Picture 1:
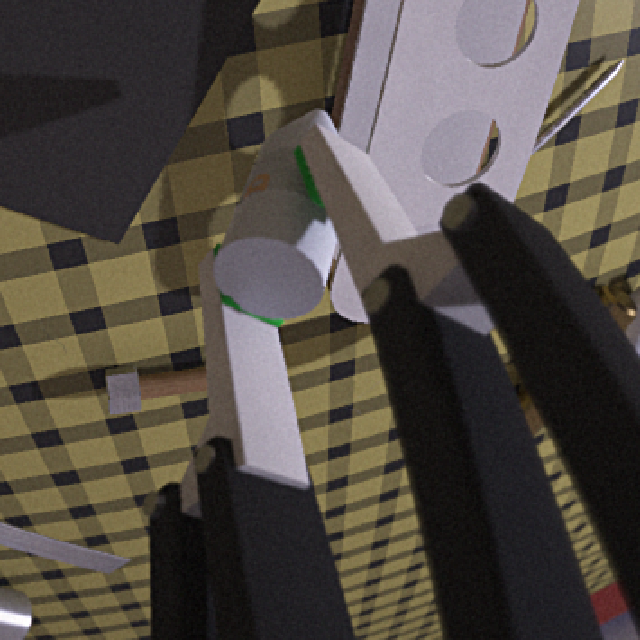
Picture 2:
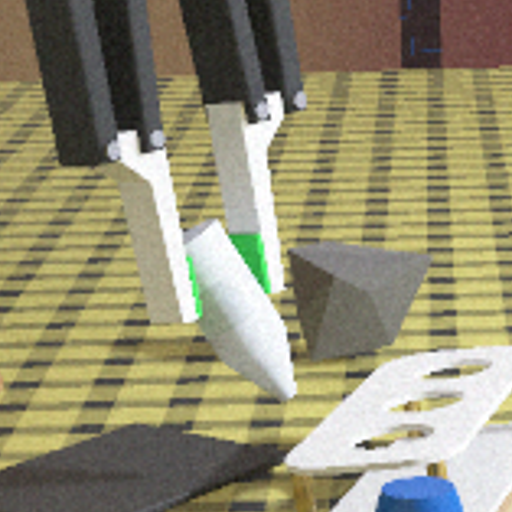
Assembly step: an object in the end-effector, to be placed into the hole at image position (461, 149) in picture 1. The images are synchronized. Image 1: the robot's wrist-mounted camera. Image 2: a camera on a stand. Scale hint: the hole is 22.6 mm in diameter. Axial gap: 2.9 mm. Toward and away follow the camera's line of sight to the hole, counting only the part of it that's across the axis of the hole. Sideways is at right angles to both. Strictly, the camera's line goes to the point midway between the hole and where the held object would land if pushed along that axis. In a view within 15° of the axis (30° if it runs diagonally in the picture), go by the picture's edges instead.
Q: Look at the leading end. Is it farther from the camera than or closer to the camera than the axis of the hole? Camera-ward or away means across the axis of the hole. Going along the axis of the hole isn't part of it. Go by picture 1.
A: closer
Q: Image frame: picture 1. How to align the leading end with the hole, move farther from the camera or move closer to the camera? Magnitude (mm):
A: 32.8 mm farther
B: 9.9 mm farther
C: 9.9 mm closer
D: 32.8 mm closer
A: A
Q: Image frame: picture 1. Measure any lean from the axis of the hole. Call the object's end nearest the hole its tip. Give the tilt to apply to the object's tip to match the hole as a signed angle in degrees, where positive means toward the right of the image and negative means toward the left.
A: -21°
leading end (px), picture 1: [318, 118]
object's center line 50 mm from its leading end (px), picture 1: [270, 271]
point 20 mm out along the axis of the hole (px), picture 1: [493, 193]
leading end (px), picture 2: [288, 396]
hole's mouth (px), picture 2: [424, 401]
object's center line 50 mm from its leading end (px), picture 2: [189, 245]
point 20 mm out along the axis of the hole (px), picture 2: [412, 329]
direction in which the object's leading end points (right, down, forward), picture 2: [0.51, 0.80, 0.32]
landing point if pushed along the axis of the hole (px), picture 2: [290, 406]
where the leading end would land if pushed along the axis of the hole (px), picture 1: [315, 113]
